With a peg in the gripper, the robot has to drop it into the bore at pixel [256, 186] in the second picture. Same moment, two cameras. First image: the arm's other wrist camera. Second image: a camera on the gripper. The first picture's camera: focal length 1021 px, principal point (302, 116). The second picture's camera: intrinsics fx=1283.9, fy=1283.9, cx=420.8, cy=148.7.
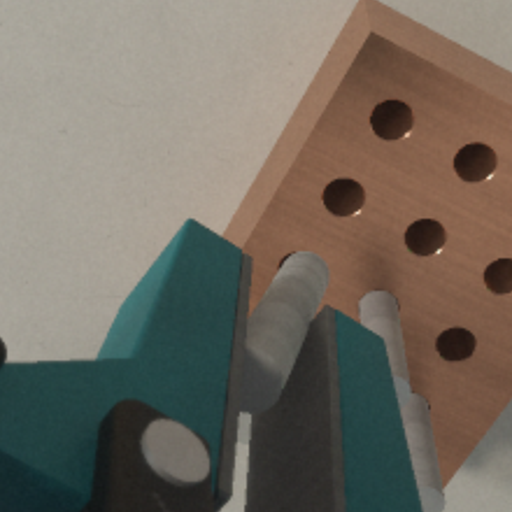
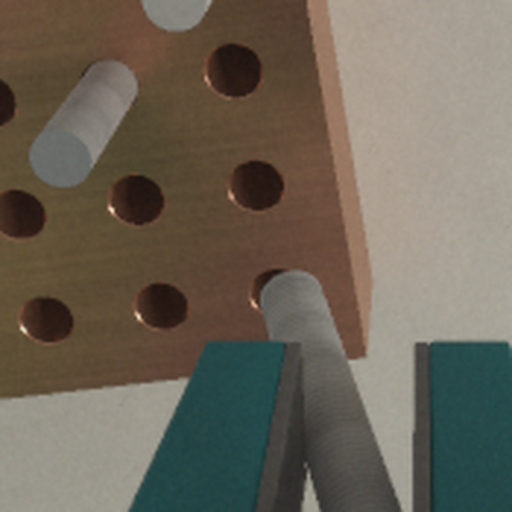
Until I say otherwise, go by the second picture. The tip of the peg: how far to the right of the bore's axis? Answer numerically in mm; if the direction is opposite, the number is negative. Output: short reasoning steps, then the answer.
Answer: Leading end at (291, 296), bore at (256, 186)
Gap along the axis ≈ 25.5 mm
Pushed straight in, it lands at (313, 181)
Its miss has a component of 54.5 px right
Scale that way ≈ 9.46 px/mm
Offset = 54.5 / 9.46 = 5.8 mm
So: 5.8
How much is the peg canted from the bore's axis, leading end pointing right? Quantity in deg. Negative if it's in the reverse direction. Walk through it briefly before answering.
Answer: Leading end at (291, 296)
20 mm back along its center line: (341, 452)
If it were straight, that would be at (265, 428)
The difference has a component of 80.9 px right
At about 13.5 px/mm, that's 80.9 / 13.5 = 6.0 mm
Its back end leans asin(6.0 / 20) = 17° that way, so its leading end points left
So: -17
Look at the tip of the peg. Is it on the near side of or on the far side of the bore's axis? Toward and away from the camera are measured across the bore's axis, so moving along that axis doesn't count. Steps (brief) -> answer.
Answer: The second picture: leading end at (291, 296), bore at (256, 186)
The first picture: leading end at (305, 275), bore at (343, 197)
Let g be the gap along the axis, d the offset away from the second picture's camera, and s the offset to the right in the second picture
s ≈ 5.8 mm
In the second picture it looks 8.4 mm out along the axis: 0.42 g + 0.91 d - 0.05 s = 8.4
In the first picture it looks 8.2 mm out along the axis: 0.45 g - 0.5 d - 0.74 s = 8.2
Solving: g = 25.4 mm, d = -2.2 mm
So: near side
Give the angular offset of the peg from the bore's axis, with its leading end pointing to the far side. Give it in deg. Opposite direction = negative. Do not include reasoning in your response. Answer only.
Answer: -4
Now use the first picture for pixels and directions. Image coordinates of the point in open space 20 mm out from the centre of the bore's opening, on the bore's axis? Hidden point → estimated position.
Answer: (350, 273)
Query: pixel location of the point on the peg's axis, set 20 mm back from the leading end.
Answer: (276, 330)
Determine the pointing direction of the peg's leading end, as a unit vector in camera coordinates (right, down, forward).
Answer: [0.14, -0.10, 0.98]
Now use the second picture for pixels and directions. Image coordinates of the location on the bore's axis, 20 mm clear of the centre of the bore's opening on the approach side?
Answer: (230, 273)
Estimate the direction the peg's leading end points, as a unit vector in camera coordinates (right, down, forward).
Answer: [-0.27, -0.49, 0.83]
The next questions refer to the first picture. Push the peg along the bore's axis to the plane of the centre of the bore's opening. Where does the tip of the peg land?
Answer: (304, 177)
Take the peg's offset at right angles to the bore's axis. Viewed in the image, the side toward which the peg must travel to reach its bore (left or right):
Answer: Right
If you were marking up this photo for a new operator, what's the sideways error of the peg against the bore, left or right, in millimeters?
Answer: Left, 5.2 mm
